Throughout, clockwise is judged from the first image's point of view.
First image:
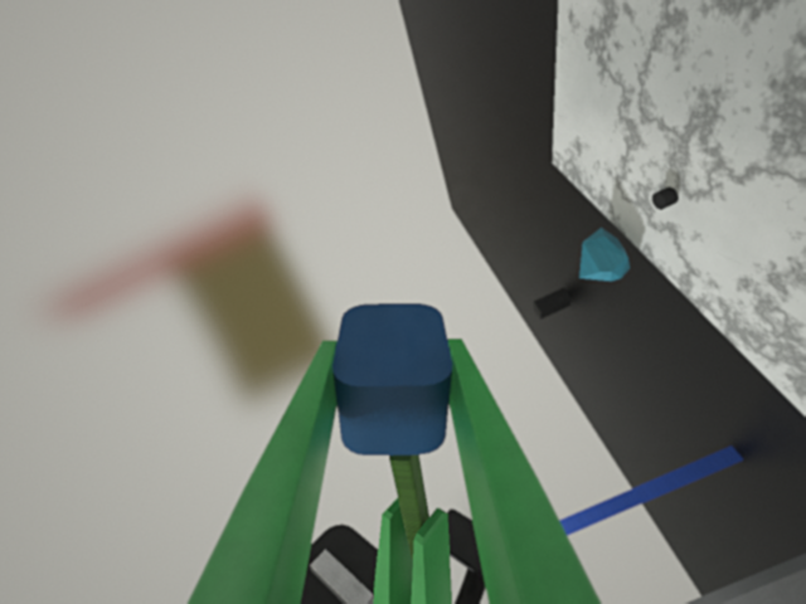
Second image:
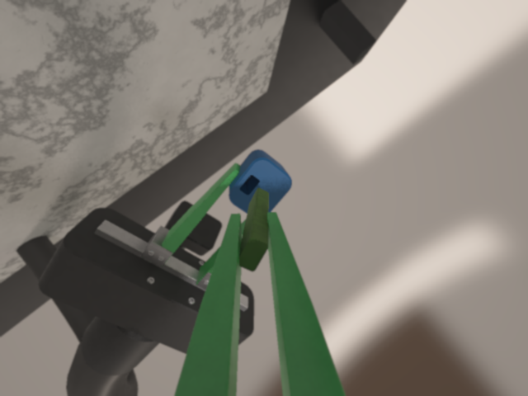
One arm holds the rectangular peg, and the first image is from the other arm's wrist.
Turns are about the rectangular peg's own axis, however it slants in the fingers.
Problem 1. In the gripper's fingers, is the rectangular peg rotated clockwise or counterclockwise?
counterclockwise
